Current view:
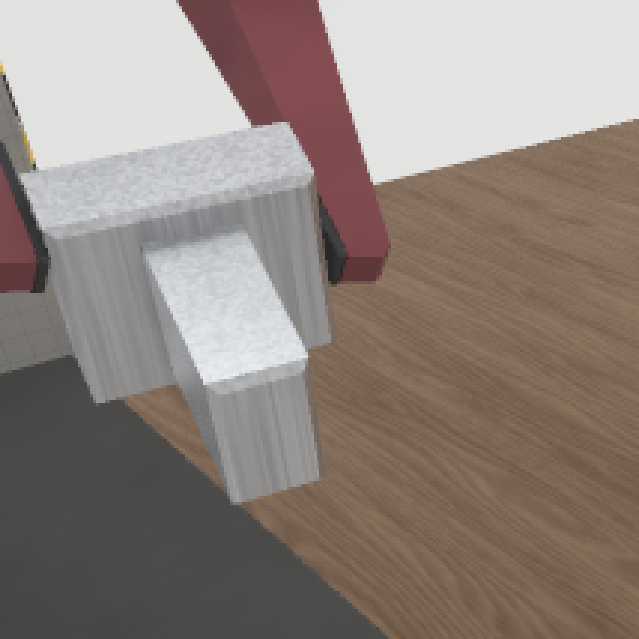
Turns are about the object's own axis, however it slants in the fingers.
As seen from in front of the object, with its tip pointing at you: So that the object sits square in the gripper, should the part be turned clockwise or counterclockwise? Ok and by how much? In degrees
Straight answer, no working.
18° clockwise
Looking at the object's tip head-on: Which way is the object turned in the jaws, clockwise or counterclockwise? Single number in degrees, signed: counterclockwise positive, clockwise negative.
18
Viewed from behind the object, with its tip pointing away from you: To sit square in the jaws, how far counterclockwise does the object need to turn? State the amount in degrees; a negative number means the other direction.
18
